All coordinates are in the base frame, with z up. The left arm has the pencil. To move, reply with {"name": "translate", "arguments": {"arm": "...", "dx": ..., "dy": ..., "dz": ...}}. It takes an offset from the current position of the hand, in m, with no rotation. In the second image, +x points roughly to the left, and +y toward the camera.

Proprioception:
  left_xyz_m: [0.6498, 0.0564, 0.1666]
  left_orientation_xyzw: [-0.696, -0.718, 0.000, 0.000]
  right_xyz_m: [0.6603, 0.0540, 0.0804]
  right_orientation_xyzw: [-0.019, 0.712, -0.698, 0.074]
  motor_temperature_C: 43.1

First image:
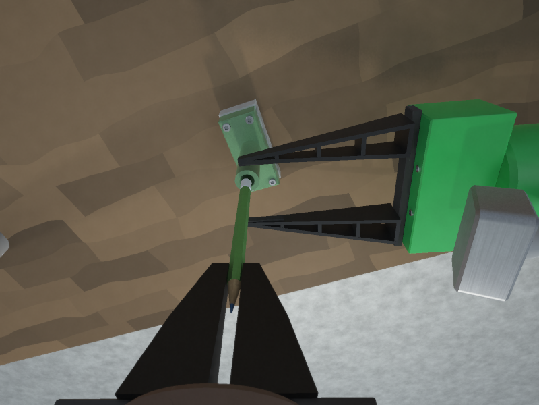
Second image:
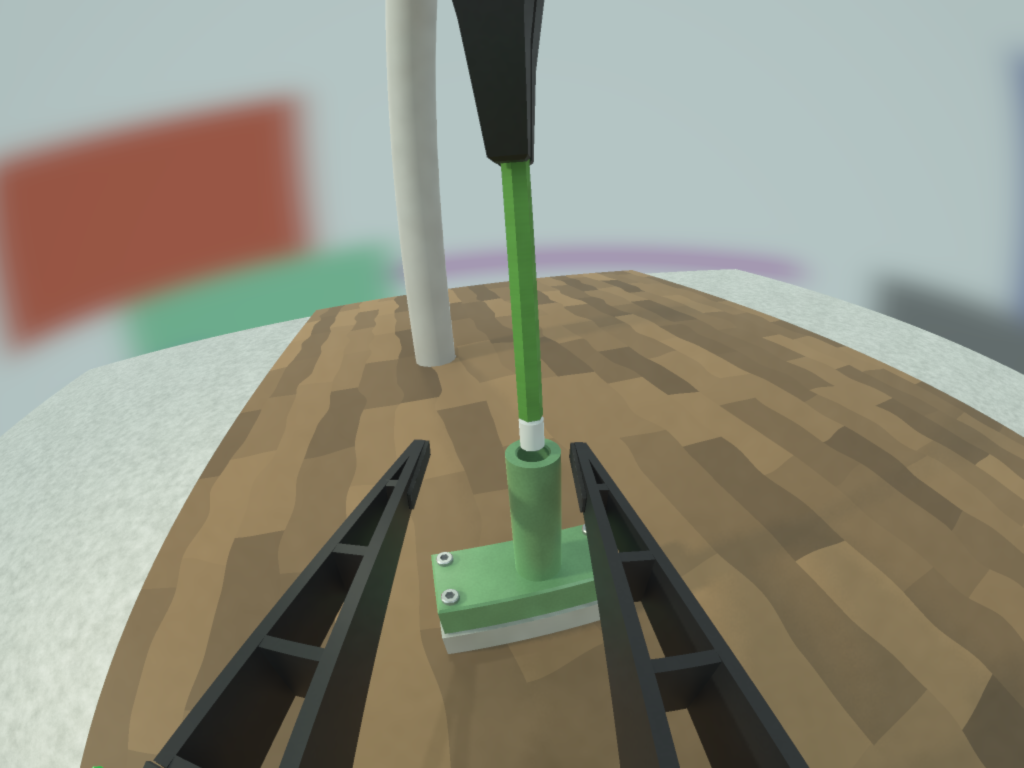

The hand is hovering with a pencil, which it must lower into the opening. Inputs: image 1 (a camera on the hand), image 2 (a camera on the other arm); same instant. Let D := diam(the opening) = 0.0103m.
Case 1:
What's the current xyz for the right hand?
[0.6603, 0.0540, 0.0804]
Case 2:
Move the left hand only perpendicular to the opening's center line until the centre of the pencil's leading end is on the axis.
{"name": "translate", "arguments": {"arm": "left", "dx": -0.0001, "dy": 0.0005, "dz": 0.0000}}
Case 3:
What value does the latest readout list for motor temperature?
43.1 C
